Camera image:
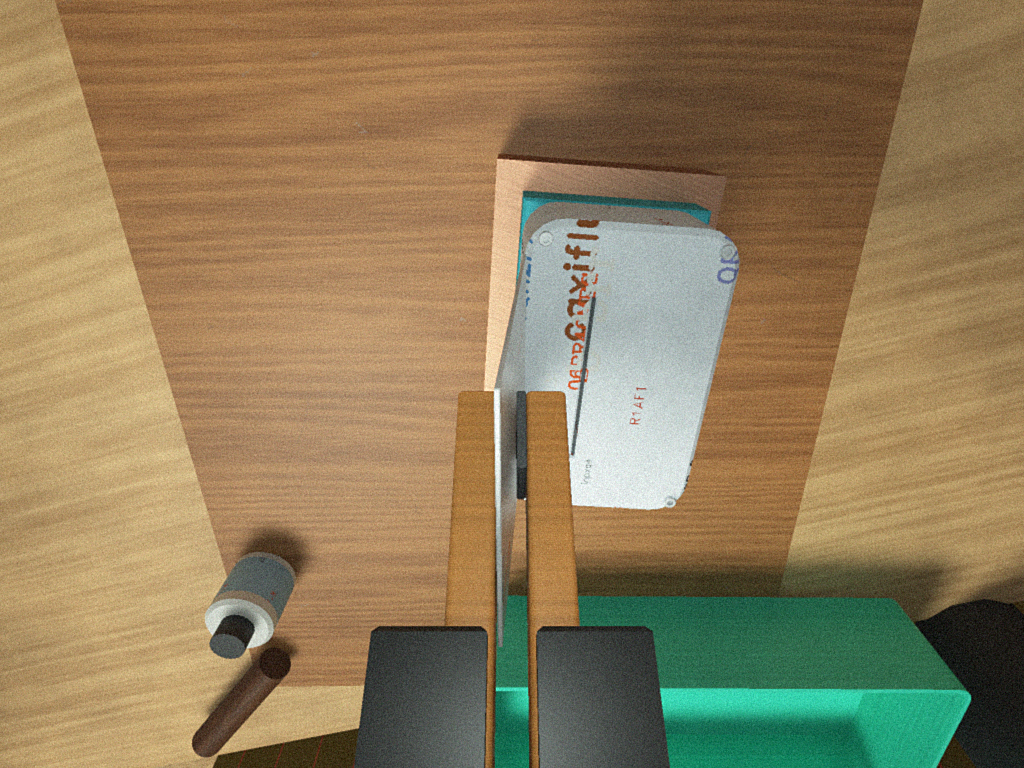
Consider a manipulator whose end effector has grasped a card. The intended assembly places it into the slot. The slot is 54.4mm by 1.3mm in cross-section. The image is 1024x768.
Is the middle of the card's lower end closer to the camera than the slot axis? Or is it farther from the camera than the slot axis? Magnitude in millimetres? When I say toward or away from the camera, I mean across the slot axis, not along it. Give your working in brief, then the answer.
Tip at [523, 343], slot at [582, 382]
Gap along the axis ≈ 0.4 mm
Pushed straight in, it lands at [523, 342]
Its miss has a component of 48.9 px closer to the camera
Scale that way ≈ 2.99 px/mm
Offset = 48.9 / 2.99 = 16.4 mm
So: Closer, 16.4 mm
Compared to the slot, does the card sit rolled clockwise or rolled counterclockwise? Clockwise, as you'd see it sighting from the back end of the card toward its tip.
Counterclockwise
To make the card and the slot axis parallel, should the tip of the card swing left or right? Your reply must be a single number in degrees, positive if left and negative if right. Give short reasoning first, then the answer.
Tip at [523, 343]
50 mm back along its center line: [512, 426]
If it were straight, that would be at [528, 424]
The difference has a component of 15.3 px left
At about 4.47 px/mm, that's 15.3 / 4.47 = 3.4 mm
Its back end leans asin(3.4 / 50) = 4° that way, so its tip points right
So: 4
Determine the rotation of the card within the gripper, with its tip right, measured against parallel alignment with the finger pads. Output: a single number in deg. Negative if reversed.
4
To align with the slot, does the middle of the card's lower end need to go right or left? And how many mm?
Right, 15.8 mm
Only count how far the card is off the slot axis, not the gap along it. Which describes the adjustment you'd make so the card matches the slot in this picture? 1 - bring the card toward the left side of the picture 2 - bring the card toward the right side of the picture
2
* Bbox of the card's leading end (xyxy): [521, 258, 526, 417]
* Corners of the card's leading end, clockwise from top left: [523, 258], [526, 258], [524, 417], [521, 417]
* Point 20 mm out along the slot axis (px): [590, 412]
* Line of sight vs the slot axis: 26°
